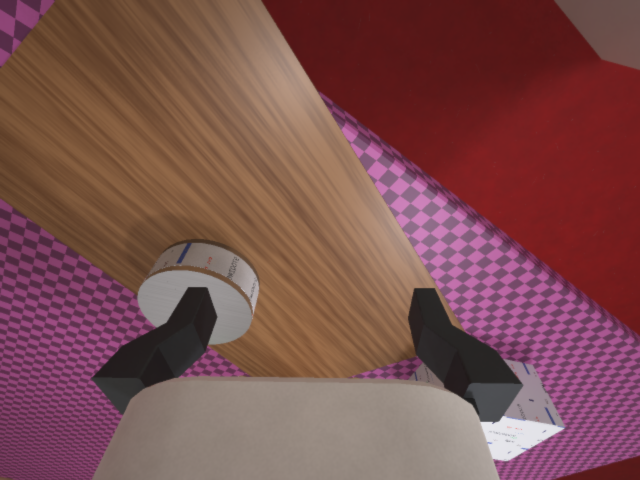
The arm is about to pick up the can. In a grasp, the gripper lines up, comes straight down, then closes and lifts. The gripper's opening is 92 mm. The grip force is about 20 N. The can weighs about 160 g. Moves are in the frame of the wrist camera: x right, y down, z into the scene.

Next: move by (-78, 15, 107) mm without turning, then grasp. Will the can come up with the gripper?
No

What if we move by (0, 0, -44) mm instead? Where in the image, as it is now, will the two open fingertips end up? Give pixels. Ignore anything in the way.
(169, 328) and (448, 330)

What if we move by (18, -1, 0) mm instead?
(250, 300) and (449, 301)
